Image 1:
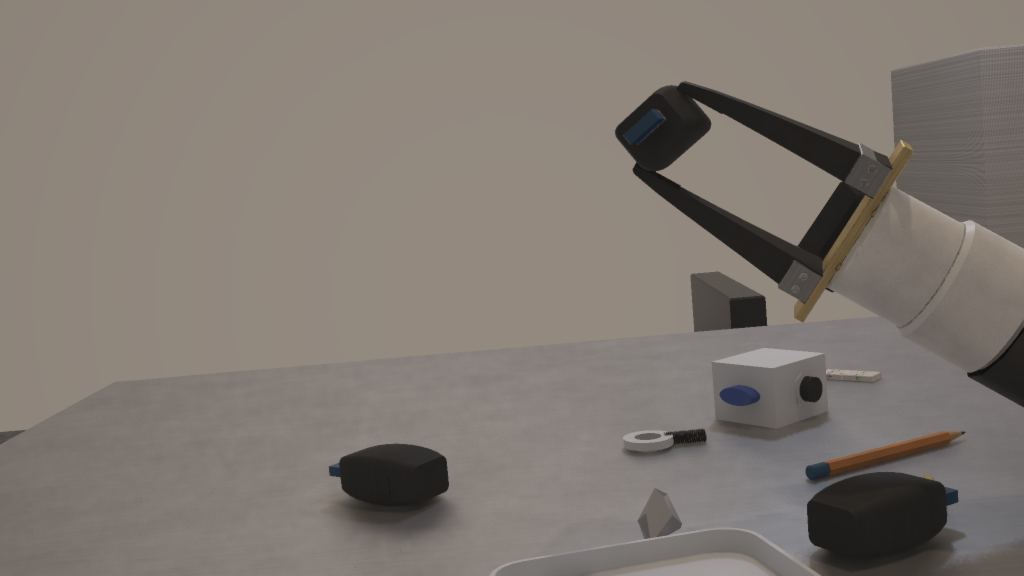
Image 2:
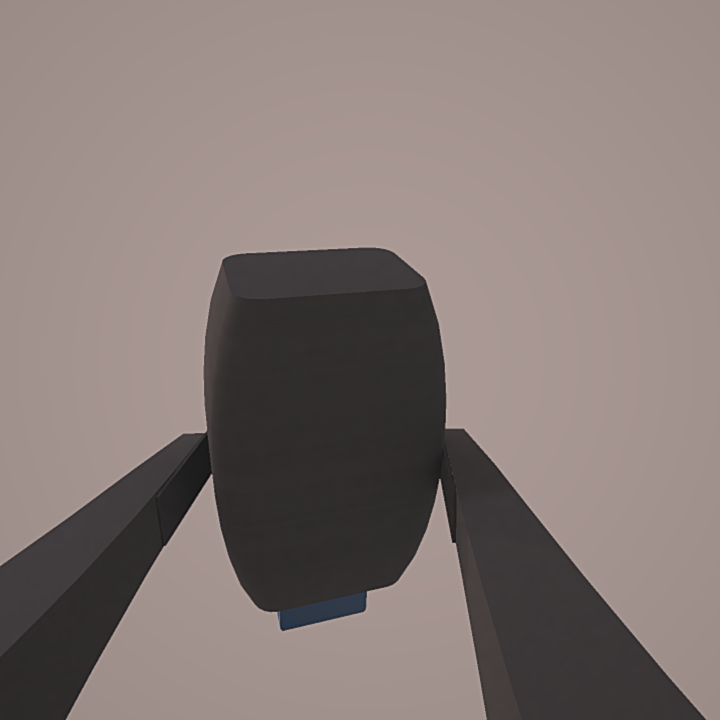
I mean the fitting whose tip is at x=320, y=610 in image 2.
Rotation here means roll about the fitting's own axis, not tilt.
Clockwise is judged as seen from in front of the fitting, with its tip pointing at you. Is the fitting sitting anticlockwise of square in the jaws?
no
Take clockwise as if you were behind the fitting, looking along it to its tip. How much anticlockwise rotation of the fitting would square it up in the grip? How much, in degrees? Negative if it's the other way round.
-19
